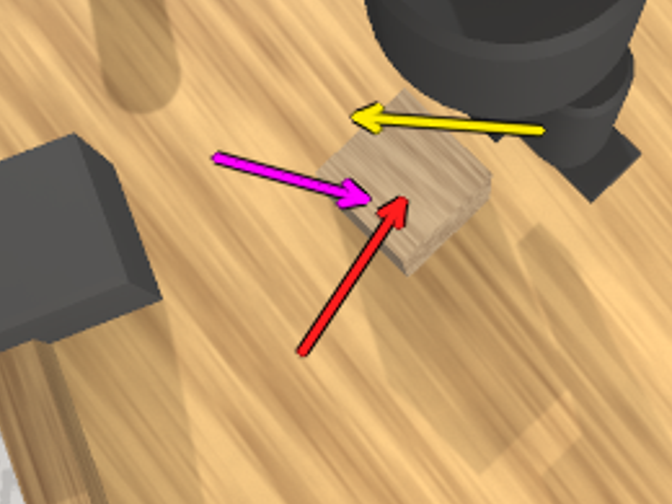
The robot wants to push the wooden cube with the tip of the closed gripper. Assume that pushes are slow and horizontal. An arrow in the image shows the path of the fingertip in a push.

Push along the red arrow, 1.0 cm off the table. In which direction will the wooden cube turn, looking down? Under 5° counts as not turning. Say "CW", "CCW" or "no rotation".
no rotation

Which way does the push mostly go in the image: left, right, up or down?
up
